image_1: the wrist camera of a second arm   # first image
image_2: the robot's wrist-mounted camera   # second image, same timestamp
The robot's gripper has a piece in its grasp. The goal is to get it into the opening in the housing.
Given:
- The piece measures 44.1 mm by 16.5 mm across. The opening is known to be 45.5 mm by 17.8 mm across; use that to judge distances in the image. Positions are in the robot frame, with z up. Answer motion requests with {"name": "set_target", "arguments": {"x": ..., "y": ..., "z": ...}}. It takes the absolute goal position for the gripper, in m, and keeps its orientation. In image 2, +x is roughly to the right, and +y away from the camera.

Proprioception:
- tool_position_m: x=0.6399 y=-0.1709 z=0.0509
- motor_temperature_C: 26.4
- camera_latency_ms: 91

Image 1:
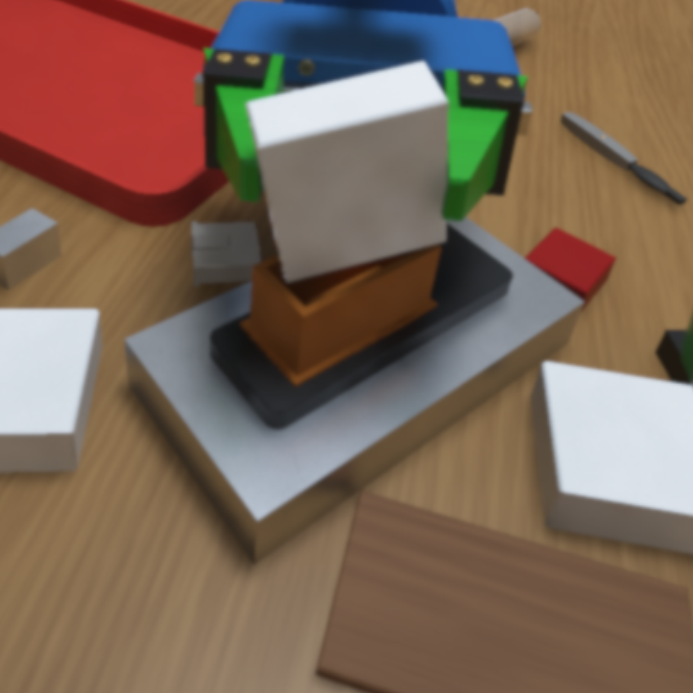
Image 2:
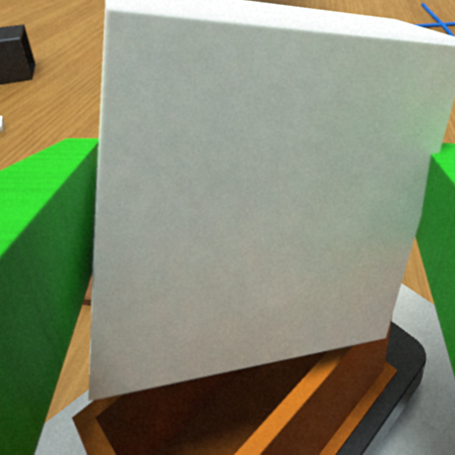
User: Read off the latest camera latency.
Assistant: 91 ms
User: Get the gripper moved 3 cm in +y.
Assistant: {"name": "set_target", "arguments": {"x": 0.6399, "y": -0.1409, "z": 0.0509}}
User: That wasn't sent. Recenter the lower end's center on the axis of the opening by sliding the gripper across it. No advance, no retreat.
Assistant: {"name": "set_target", "arguments": {"x": 0.6416, "y": -0.1714, "z": 0.0509}}
